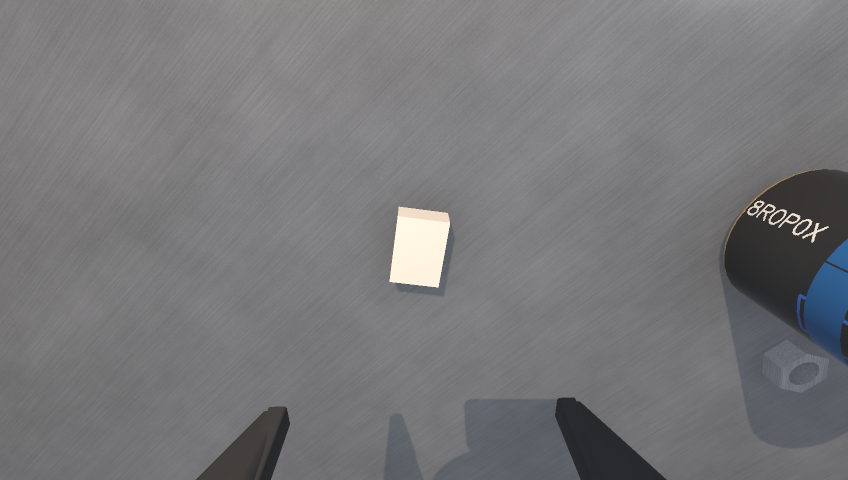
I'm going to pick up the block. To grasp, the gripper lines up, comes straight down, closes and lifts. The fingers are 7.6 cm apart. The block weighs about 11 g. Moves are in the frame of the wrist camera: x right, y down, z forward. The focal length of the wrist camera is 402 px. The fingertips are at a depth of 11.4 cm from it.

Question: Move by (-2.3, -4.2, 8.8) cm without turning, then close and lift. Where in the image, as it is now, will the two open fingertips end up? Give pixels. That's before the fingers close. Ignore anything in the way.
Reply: (302, 254) and (453, 250)

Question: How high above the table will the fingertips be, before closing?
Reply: 0.6 cm

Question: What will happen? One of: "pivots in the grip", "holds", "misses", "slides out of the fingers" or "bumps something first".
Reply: holds

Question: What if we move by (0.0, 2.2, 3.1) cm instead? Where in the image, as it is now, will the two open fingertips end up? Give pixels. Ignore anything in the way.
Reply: (317, 438) and (527, 432)

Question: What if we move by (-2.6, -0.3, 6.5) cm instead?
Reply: (279, 345) and (449, 340)

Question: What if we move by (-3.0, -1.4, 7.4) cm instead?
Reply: (279, 316) and (440, 311)
